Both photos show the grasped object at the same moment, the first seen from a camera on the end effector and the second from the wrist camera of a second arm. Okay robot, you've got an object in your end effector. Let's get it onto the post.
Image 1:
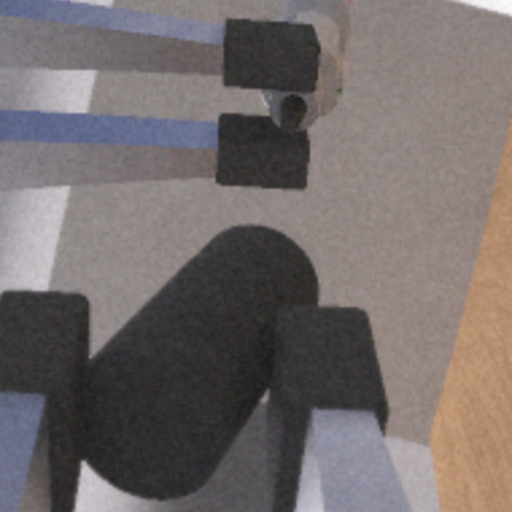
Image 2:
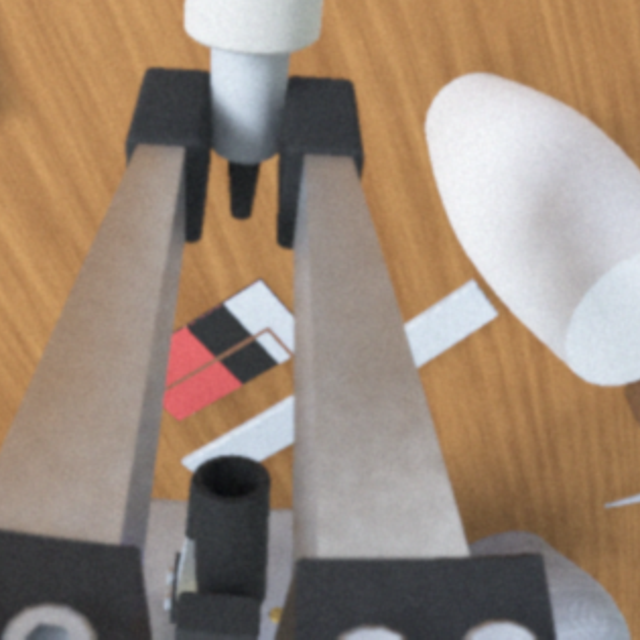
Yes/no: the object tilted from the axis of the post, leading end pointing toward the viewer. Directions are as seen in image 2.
No
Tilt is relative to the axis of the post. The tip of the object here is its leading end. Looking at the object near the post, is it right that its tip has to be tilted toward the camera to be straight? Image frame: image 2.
Yes
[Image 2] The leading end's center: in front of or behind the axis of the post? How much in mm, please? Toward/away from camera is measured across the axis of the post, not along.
1.4 mm behind
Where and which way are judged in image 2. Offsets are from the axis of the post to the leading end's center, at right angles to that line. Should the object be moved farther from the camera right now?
No
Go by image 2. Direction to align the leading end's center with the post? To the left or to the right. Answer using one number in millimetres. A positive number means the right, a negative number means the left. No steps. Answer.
-1.4
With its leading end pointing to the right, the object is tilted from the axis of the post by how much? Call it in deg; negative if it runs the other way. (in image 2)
-3
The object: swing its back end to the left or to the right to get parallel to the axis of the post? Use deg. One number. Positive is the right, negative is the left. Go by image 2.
-3
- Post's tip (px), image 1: (288, 127)
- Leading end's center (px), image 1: (257, 285)
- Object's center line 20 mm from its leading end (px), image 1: (195, 361)
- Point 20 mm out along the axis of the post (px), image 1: (277, 169)
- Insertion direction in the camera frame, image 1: [0.20, -0.51, 0.84]
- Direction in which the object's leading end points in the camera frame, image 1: [0.38, -0.43, 0.82]
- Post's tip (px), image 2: (240, 214)
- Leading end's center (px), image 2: (231, 478)
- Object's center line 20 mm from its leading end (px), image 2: (231, 550)
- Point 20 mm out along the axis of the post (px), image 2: (233, 323)
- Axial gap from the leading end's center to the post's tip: 60.4 mm
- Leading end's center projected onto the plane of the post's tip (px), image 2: (251, 209)
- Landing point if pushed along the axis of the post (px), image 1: (297, 120)
